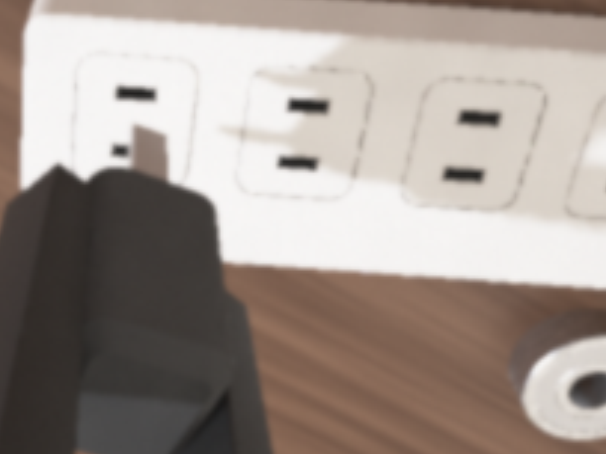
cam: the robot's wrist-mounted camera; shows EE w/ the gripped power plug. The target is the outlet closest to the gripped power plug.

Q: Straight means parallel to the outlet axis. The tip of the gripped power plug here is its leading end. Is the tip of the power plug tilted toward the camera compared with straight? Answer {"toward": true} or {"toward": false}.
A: {"toward": true}

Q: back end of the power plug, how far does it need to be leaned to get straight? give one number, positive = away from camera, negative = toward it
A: -6°

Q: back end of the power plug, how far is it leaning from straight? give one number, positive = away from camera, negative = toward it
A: +6°

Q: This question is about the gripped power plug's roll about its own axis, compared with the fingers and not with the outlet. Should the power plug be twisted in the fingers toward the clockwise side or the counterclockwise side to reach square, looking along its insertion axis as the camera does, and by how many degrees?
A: the clockwise side, 22 degrees

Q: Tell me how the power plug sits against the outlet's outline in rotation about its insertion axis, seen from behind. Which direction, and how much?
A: Clockwise, 19 degrees

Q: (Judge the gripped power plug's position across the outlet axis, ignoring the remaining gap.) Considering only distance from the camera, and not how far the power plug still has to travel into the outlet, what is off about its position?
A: It is too close to the camera

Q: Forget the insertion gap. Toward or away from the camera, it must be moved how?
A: Away from the camera
